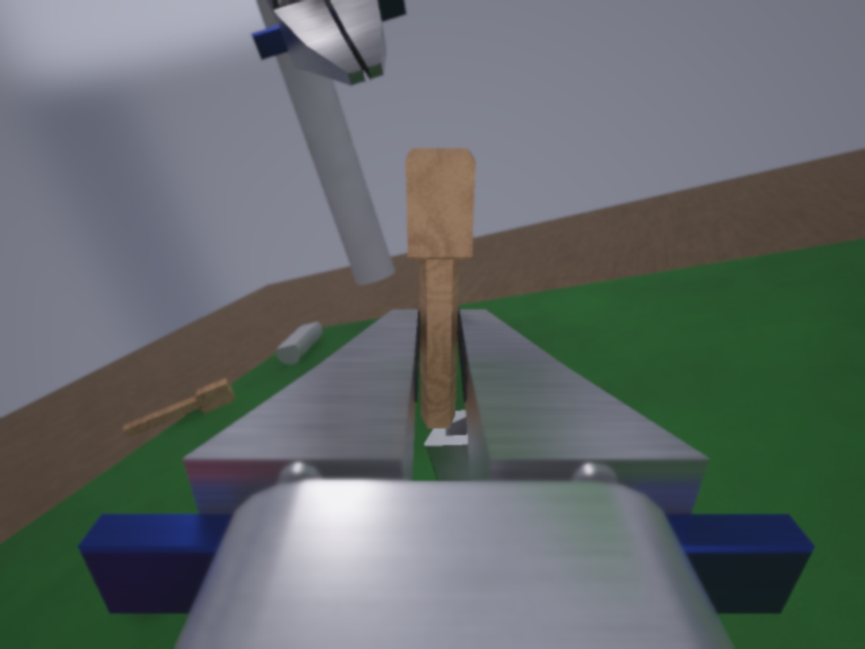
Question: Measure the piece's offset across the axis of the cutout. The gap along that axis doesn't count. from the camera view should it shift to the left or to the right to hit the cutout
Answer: to the right
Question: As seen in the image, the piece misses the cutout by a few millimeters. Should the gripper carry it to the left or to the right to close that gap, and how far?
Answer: To the right, 5.8 mm
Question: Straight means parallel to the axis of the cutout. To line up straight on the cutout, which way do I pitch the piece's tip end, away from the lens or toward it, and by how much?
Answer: Toward the lens, 11°
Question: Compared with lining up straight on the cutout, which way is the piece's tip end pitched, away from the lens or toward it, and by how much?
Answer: Away from the lens, 11°
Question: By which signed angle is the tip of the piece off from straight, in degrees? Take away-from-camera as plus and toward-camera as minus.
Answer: +11°
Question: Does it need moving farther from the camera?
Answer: Yes.
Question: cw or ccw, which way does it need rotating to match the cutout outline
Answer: cw
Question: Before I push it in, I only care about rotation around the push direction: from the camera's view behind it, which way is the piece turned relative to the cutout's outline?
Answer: Counterclockwise
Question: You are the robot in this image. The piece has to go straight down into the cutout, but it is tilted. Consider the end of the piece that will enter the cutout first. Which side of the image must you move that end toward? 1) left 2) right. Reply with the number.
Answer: 2
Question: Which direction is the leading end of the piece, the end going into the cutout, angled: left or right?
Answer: left
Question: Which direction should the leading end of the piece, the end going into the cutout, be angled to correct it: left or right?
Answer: right
